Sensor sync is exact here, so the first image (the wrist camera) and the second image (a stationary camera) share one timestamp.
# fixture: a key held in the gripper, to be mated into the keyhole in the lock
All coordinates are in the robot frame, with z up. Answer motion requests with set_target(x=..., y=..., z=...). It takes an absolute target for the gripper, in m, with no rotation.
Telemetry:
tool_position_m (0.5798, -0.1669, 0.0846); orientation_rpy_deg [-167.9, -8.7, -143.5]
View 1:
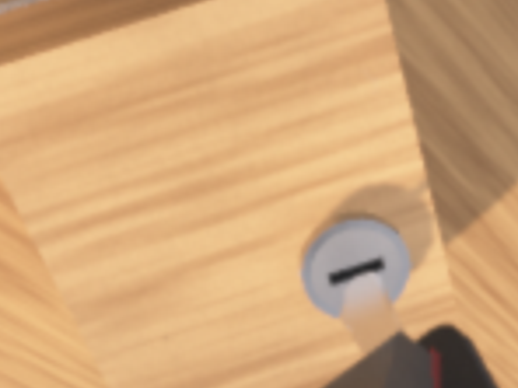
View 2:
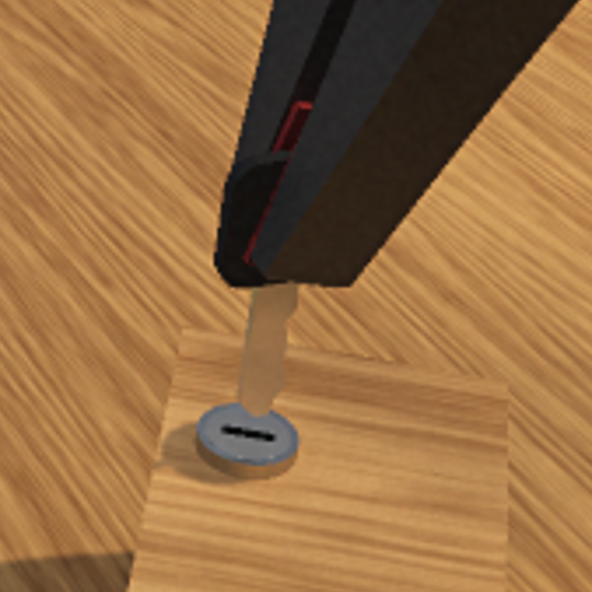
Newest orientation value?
[-167.9, -8.7, -143.5]

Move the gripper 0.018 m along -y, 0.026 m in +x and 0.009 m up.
set_target(x=0.6058, y=-0.1849, z=0.0936)
